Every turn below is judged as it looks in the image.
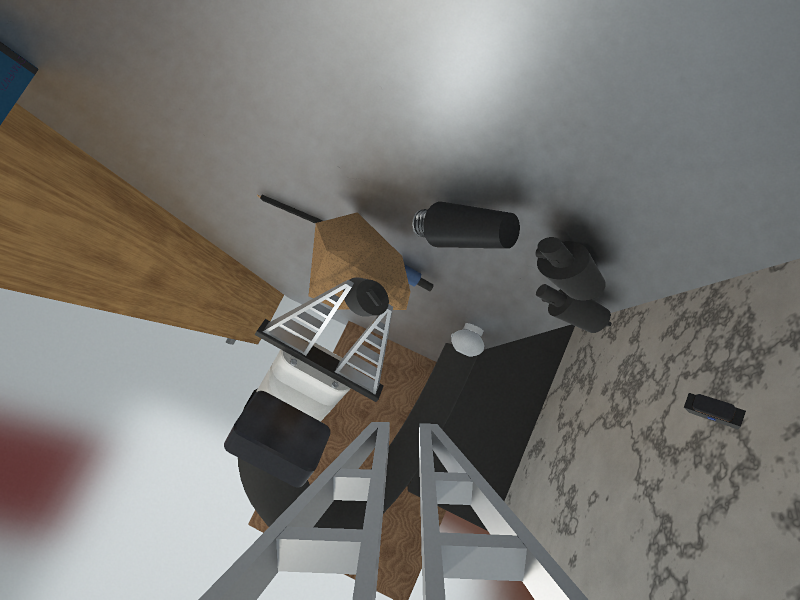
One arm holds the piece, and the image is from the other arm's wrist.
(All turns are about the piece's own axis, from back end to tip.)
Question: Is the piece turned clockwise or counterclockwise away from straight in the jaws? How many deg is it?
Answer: clockwise, 22°
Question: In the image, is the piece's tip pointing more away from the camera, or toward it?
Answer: toward
